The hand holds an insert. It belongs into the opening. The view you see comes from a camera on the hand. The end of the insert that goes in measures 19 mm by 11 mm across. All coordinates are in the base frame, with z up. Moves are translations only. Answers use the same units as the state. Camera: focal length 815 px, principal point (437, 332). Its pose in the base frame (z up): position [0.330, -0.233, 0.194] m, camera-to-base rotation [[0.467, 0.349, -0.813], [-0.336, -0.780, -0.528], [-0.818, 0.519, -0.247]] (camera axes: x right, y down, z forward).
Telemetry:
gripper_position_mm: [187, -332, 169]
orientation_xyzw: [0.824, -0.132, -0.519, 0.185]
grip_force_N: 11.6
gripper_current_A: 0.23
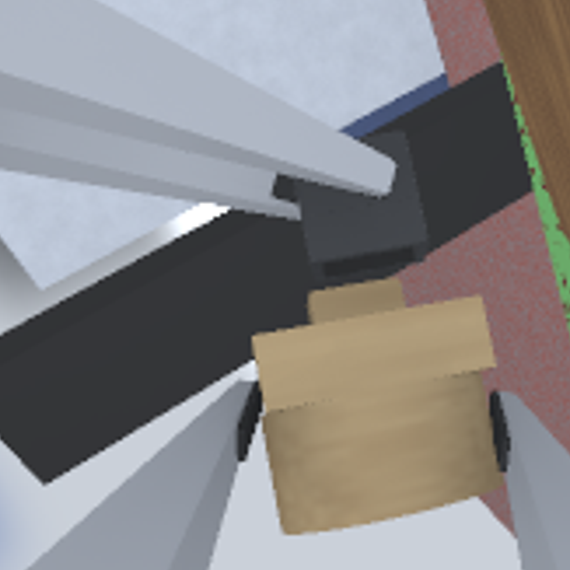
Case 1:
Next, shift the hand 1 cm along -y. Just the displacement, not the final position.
[0, -10, 0]
